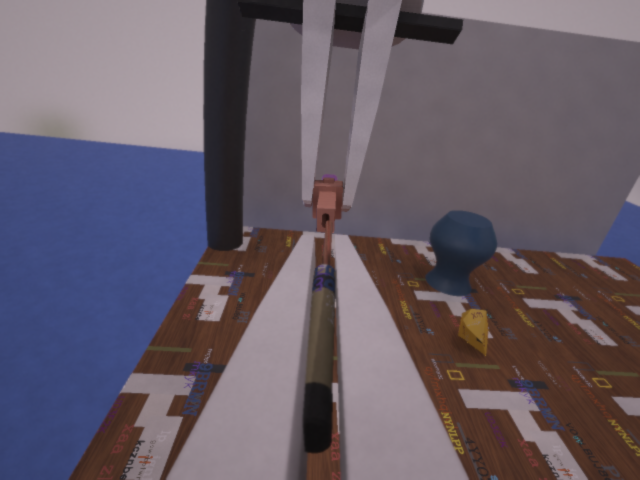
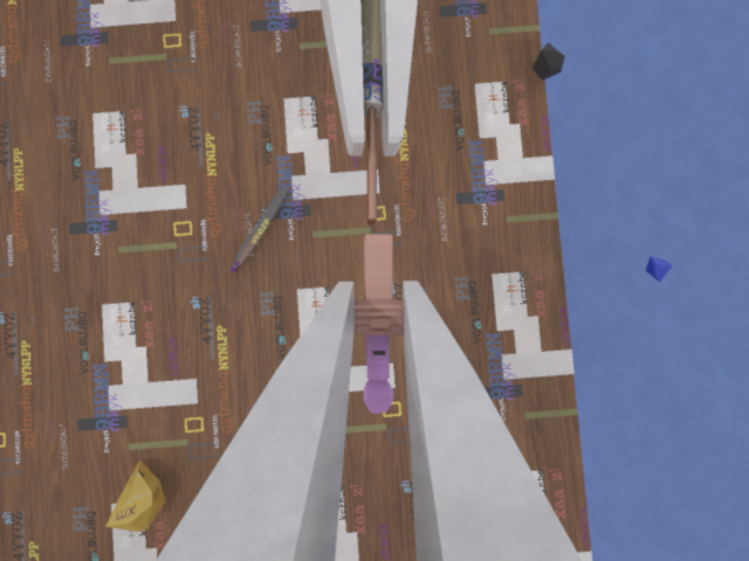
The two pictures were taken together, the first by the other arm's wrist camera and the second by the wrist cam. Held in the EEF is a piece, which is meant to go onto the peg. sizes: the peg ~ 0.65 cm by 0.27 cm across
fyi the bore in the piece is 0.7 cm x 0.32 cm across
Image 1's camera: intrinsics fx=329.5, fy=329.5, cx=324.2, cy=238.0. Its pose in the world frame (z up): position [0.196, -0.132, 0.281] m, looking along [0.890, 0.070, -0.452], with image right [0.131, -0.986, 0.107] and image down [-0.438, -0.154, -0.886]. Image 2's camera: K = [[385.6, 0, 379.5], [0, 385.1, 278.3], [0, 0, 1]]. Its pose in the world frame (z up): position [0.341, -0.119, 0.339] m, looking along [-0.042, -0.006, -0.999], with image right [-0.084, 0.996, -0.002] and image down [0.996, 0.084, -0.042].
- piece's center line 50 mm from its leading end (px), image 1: (329, 181)
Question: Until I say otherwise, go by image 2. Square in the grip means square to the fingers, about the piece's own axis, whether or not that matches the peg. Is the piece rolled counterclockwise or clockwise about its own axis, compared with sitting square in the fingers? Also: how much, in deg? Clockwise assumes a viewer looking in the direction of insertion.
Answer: clockwise, 4.8°
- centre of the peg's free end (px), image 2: (371, 223)
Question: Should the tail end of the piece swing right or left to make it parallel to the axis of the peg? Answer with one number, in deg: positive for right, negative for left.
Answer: 0.0
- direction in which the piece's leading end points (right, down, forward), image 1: [-0.05, 0.49, -0.87]
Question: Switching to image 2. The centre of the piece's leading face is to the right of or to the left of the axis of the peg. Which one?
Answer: right
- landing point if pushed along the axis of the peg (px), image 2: (377, 223)
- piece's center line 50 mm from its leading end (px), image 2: (378, 409)
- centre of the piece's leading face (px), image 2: (377, 238)
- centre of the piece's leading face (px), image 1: (325, 220)
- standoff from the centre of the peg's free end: 4.6 mm
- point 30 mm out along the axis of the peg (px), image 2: (371, 323)
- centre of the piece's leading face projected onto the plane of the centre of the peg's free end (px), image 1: (325, 225)
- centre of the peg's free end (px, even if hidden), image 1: (329, 226)
